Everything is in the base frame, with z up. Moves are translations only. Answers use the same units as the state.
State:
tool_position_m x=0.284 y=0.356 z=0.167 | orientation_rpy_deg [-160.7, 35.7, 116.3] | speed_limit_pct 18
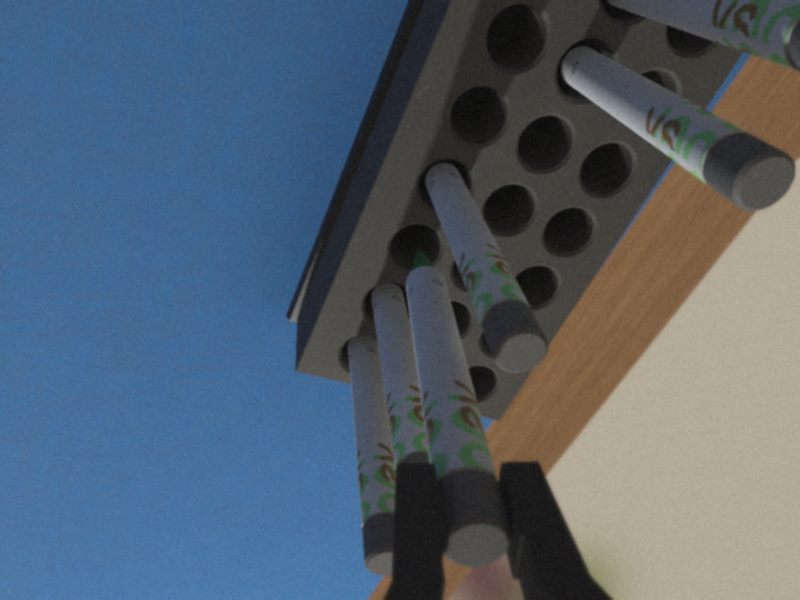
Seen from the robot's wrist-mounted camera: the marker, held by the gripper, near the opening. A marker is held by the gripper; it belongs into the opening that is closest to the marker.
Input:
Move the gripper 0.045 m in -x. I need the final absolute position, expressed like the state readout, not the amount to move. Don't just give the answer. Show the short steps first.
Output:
Now at x=0.284 y=0.356 z=0.167
Move by x=-0.045 y=0.000 z=0.000
x: 0.284 - 0.045 = 0.239
y: 0.356 + 0.000 = 0.356
z: 0.167 + 0.000 = 0.167
So: x=0.239 y=0.356 z=0.167
